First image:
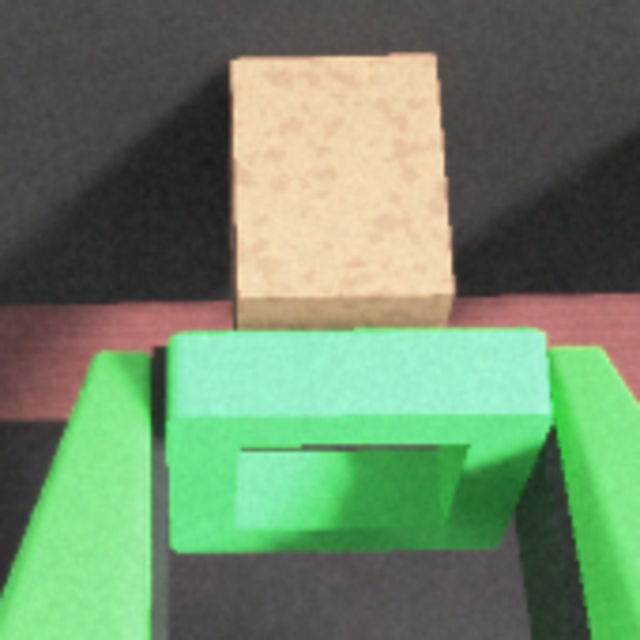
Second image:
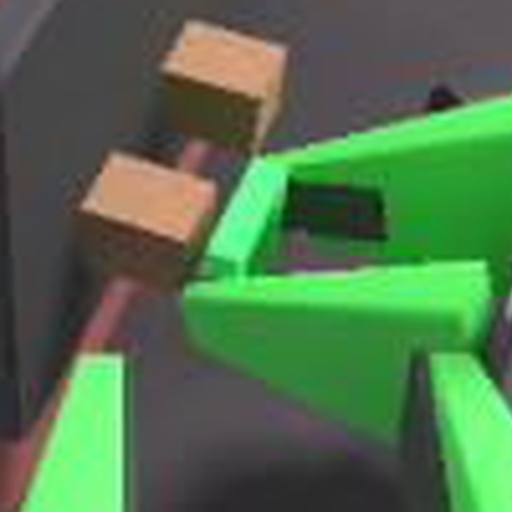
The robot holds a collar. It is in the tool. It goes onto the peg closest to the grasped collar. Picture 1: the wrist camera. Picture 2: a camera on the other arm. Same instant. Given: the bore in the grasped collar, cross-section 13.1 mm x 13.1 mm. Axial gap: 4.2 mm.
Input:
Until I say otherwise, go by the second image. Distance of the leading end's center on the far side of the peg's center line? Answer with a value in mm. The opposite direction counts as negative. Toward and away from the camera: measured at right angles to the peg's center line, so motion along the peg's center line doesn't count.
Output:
0.2
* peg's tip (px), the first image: (338, 344)
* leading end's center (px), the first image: (342, 407)
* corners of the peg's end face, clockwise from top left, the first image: (238, 298), (454, 294), (429, 386), (234, 389)
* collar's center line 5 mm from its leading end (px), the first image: (345, 483)
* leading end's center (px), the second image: (224, 250)
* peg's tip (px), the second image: (198, 241)
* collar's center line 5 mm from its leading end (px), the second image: (256, 260)
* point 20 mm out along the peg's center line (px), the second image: (325, 281)
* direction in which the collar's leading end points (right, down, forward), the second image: [-0.92, -0.33, 0.22]
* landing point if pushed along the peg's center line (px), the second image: (198, 242)
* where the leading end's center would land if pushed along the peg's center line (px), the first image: (339, 346)
